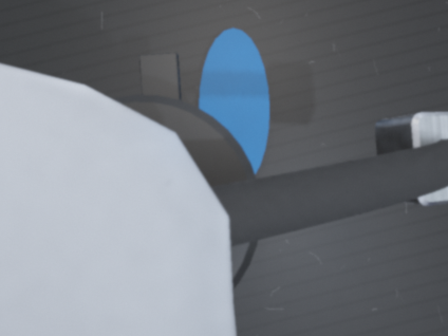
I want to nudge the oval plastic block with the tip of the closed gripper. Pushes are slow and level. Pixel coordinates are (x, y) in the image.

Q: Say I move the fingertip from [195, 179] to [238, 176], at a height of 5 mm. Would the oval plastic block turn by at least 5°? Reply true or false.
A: true

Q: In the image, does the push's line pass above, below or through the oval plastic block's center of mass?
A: Below it

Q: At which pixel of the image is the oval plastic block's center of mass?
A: [234, 109]

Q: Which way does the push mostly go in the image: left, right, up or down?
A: right
